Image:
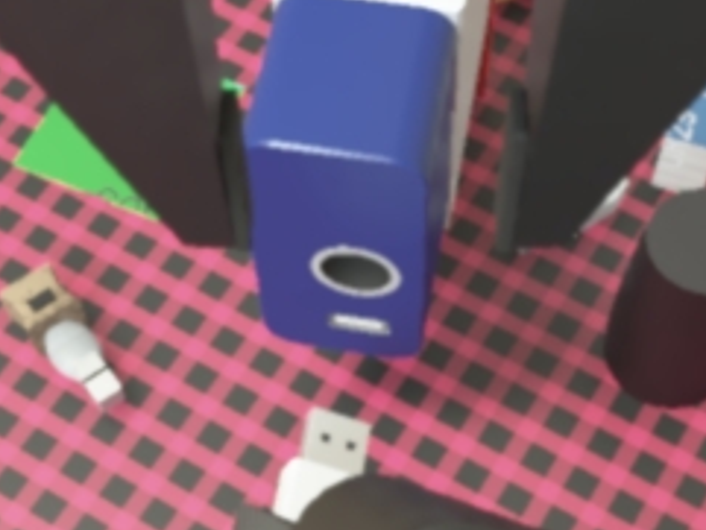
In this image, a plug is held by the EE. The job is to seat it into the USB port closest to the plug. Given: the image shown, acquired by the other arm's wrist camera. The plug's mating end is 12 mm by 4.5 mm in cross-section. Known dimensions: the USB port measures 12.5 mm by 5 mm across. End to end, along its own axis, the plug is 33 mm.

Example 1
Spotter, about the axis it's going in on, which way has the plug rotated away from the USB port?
Clockwise
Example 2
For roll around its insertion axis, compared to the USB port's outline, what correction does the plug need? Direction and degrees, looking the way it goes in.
Counterclockwise 22.6°
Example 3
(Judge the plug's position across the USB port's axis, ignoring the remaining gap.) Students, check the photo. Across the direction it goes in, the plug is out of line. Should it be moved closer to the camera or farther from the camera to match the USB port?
Farther
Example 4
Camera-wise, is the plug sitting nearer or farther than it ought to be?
nearer
